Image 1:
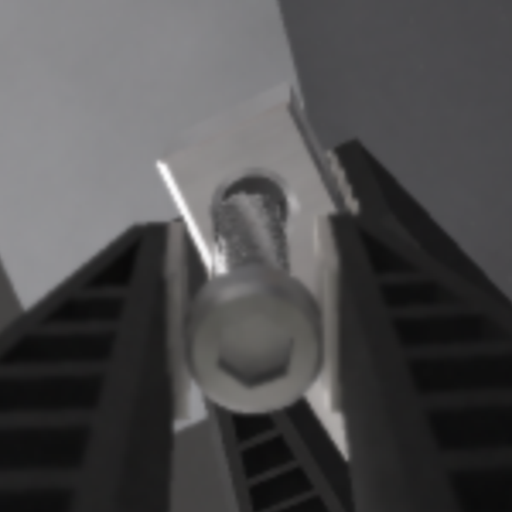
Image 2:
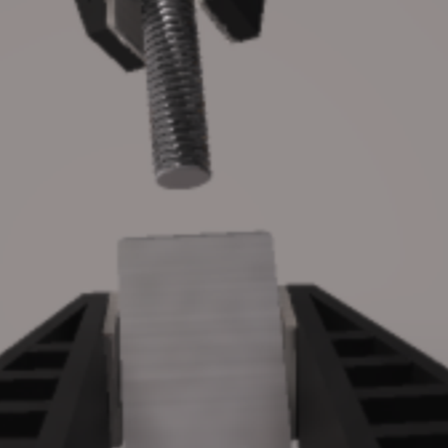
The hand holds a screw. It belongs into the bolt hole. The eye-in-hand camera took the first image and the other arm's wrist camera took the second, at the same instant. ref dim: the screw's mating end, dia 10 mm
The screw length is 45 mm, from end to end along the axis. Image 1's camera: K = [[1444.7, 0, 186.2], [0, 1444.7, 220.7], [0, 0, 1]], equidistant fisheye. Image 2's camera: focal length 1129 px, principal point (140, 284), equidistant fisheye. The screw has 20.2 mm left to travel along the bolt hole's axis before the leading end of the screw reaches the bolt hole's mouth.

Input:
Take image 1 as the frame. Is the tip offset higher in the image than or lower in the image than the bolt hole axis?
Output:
higher
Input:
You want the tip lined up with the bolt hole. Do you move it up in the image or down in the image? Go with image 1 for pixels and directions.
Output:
down
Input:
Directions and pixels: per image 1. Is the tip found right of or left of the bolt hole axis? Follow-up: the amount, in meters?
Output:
left, 0.0004 m
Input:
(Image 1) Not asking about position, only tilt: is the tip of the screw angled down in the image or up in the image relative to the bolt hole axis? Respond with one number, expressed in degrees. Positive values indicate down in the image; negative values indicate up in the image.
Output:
-7
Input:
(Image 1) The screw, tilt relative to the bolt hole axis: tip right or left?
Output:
left
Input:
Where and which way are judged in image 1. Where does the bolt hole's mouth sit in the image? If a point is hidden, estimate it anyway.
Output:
(254, 210)
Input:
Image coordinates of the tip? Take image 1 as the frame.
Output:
(249, 225)
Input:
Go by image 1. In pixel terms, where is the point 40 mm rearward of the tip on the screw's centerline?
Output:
(254, 335)
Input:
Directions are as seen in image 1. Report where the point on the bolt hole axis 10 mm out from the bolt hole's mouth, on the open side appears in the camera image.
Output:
(253, 222)
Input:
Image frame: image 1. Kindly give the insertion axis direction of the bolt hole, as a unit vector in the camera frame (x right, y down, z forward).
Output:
[0.06, -0.18, 0.98]
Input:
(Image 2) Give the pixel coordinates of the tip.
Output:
(183, 179)
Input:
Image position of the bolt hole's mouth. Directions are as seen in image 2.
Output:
(187, 285)
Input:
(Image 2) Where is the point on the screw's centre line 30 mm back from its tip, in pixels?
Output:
(169, 25)
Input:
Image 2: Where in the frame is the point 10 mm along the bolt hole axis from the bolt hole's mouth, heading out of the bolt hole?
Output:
(184, 229)
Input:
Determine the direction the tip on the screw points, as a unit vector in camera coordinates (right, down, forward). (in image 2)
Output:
[0.06, 0.95, -0.30]
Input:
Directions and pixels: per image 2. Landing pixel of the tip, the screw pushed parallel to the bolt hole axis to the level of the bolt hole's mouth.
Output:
(190, 289)
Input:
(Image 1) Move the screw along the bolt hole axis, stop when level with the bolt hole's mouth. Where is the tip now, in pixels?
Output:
(251, 200)
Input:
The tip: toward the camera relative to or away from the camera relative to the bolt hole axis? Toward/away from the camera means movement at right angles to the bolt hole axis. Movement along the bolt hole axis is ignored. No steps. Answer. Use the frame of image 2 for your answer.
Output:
away
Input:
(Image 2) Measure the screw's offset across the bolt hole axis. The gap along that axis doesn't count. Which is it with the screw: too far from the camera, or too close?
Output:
Too far from the camera, 1.6 mm.
